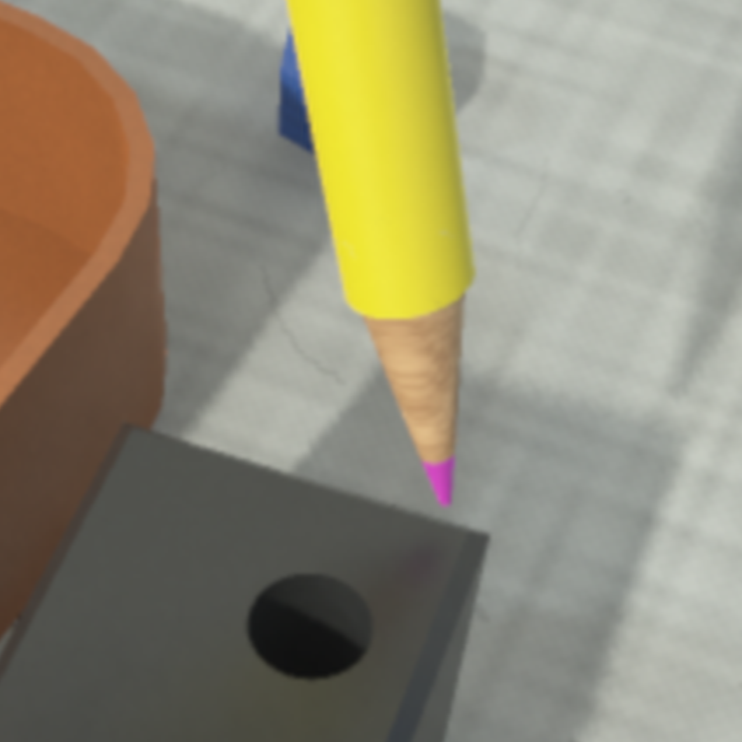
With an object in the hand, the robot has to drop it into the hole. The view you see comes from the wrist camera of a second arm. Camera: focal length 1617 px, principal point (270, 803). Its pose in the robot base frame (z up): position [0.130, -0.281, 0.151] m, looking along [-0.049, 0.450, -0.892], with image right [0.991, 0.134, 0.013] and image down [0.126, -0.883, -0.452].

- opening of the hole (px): (310, 625)
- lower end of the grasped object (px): (445, 502)
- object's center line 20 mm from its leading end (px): (411, 291)
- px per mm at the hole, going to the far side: 10.2
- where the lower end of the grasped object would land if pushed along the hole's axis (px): (441, 525)
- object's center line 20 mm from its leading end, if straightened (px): (476, 332)
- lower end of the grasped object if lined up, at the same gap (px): (311, 604)
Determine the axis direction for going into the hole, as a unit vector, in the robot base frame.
[0.00, 0.00, -1.00]
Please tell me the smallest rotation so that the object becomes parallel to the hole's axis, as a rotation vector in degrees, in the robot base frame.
[13, 15, 0]
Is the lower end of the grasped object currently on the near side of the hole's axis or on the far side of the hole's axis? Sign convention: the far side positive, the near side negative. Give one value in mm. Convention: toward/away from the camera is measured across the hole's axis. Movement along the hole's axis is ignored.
11.8
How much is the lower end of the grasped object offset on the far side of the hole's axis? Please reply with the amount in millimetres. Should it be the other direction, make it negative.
11.8
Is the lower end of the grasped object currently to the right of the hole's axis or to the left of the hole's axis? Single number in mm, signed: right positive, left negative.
9.9
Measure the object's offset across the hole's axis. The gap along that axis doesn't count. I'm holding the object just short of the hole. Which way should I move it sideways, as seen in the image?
Left.
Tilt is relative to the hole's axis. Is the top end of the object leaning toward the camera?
No
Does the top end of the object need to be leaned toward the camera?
Yes
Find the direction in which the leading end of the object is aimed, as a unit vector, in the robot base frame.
[0.25, -0.22, -0.94]
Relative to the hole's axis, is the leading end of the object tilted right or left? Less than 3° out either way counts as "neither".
right
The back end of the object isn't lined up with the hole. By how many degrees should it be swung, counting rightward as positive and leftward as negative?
+15°
